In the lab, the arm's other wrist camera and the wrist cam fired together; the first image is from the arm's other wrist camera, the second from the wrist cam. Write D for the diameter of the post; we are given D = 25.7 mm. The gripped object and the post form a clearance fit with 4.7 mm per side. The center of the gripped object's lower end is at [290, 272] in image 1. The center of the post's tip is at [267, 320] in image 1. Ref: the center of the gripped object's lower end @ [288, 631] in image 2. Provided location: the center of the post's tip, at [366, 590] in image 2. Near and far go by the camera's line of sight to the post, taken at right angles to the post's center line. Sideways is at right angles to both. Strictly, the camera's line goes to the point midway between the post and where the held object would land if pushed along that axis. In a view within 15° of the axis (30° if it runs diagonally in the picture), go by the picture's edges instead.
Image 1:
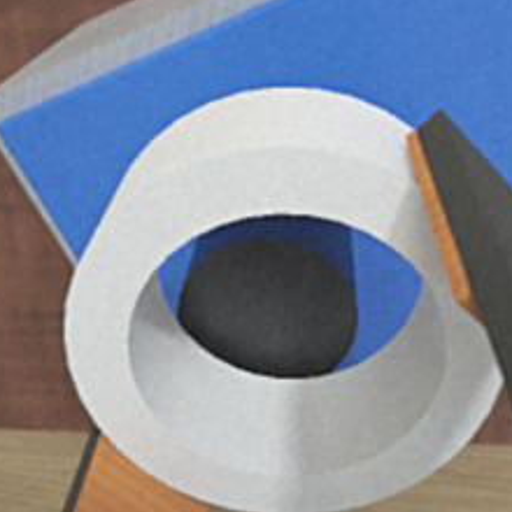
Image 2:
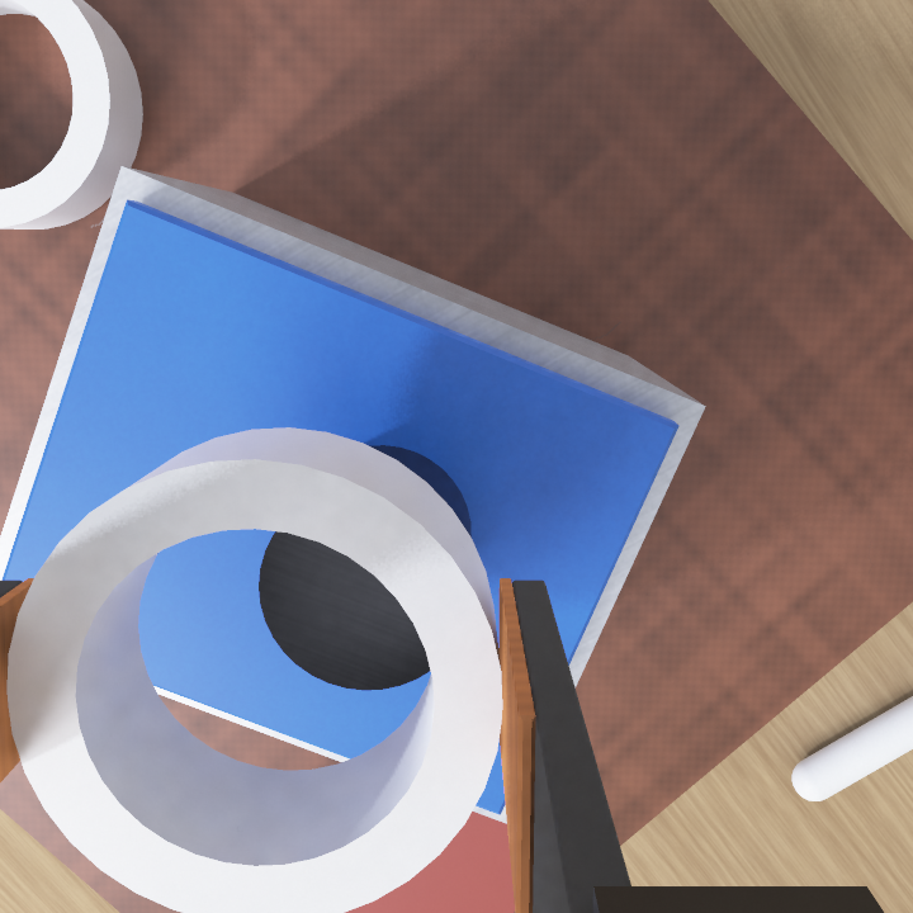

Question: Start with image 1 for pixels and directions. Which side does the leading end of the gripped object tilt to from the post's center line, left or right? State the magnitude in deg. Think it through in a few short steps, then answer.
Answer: Leading end at [290, 272]
10 mm back along its center line: [289, 312]
If it were straight, that would be at [288, 311]
The difference has a component of 1.2 px right
At about 8.24 px/mm, that's 1.2 / 8.24 = 0.1 mm
Its rear end leans asin(0.1 / 10) = 1° that way, so its leading end points left
So: left, 1°
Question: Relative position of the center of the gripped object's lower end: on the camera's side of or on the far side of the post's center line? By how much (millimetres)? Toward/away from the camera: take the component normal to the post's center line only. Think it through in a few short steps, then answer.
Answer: Image 1: leading end at [290, 272], post at [267, 320]
Image 2: leading end at [288, 631], post at [366, 590]
Let g be the gap along the axis, d the offset away from image 1's camera, and s the offset to the right in image 1
s ≈ 2.6 mm
In image 1 it looks -6.6 mm out along the axis: 0.52 g + 0.85 d - 0.02 s = -6.6
In image 2 it looks 7.0 mm out along the axis: 0.34 g - 0.77 d - 0.53 s = 7.0
Solving: g = 3.0 mm, d = -9.5 mm
So: camera's side, 9.5 mm
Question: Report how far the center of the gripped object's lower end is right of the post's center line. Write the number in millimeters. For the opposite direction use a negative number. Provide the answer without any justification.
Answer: 2.6
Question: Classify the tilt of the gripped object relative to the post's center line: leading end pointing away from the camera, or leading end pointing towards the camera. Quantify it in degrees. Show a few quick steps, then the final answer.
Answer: Leading end at [290, 272]
10 mm back along its center line: [289, 312]
If it were straight, that would be at [288, 311]
The difference has a component of 1.3 px away from the camera
At about 7.09 px/mm, that's 1.3 / 7.09 = 0.2 mm
Its rear end leans asin(0.2 / 10) = 1° that way, so its leading end points towards the camera
So: towards, 1°
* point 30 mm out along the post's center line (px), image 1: [251, 462]
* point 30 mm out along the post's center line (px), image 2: [335, 701]
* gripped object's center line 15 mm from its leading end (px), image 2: [264, 683]
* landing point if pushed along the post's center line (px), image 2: [292, 622]
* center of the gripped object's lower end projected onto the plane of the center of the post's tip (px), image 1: [291, 262]
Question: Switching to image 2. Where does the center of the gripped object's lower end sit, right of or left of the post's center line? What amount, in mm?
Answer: left, 6.9 mm
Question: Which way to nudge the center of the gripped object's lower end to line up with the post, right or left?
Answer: right
